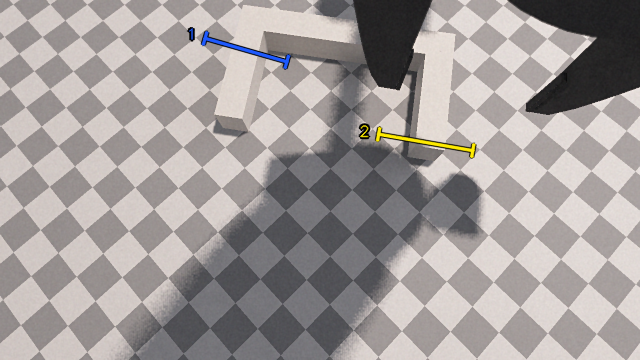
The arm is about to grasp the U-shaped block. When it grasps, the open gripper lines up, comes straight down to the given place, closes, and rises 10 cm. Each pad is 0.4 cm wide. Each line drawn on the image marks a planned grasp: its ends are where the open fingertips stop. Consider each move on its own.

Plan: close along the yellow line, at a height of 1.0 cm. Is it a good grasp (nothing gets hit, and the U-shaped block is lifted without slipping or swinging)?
Yes

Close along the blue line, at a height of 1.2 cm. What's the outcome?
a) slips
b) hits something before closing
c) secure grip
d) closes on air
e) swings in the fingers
c
